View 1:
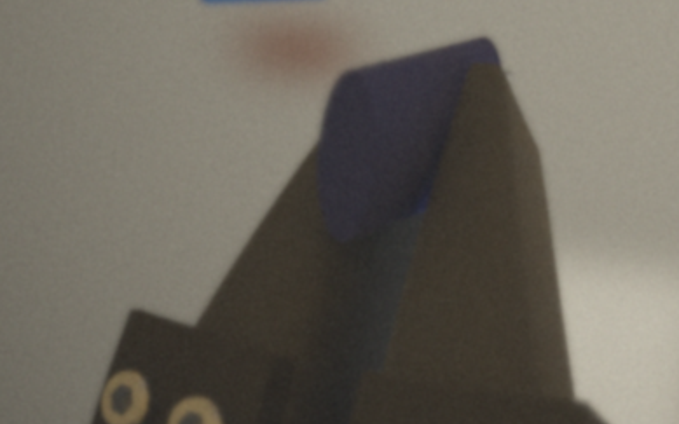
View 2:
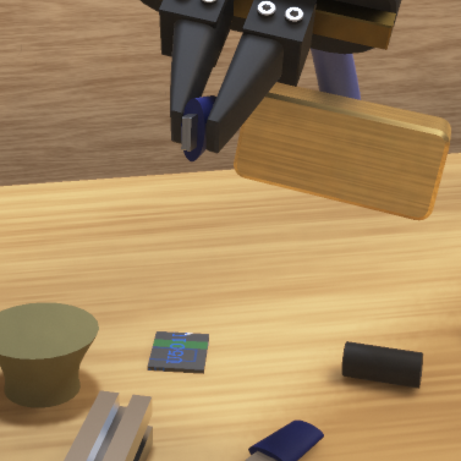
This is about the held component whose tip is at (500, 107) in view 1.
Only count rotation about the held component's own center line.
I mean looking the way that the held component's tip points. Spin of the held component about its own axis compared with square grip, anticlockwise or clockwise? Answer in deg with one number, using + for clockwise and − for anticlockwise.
10.9

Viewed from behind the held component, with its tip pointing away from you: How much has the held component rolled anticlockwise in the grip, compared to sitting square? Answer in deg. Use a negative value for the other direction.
-10.9

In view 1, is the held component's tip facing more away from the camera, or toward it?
away
